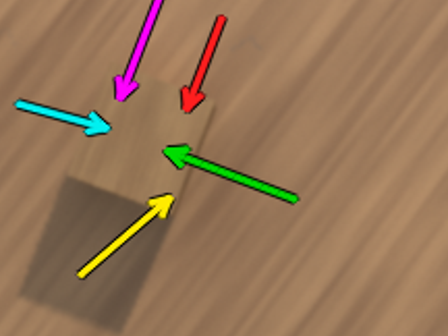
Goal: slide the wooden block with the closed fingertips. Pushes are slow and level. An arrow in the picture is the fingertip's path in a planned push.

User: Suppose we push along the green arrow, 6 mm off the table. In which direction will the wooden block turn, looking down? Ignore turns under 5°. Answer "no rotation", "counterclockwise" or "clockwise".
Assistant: no rotation
